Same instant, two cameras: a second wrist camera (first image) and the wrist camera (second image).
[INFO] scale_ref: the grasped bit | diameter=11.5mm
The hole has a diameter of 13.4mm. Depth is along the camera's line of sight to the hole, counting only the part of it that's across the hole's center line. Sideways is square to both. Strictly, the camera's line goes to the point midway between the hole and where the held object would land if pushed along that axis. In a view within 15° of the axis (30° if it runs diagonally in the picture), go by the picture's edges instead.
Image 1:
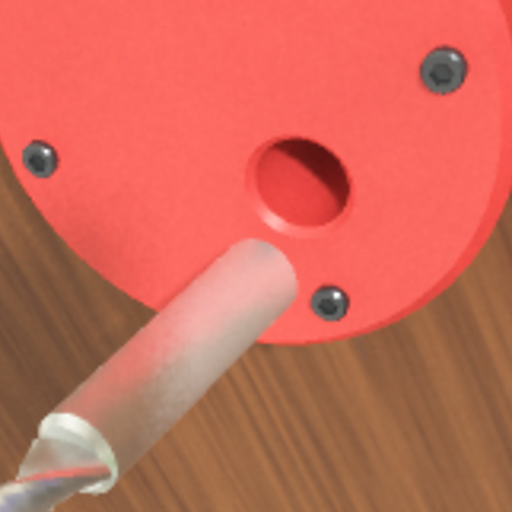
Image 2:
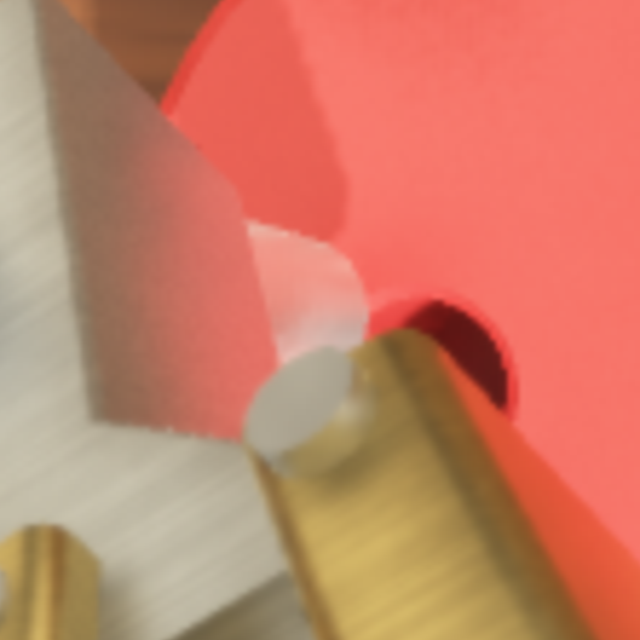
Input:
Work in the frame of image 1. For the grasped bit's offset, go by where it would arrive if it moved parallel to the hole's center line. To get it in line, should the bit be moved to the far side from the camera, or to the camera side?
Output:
To the camera side, 8.8 mm.

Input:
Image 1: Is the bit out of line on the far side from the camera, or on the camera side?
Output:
On the far side from the camera, 8.8 mm.

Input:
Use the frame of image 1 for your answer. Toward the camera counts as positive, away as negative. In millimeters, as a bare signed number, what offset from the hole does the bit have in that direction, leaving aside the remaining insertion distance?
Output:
-8.8

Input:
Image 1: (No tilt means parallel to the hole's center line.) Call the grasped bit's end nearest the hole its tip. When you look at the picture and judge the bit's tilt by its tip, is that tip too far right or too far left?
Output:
The tip is too far right.
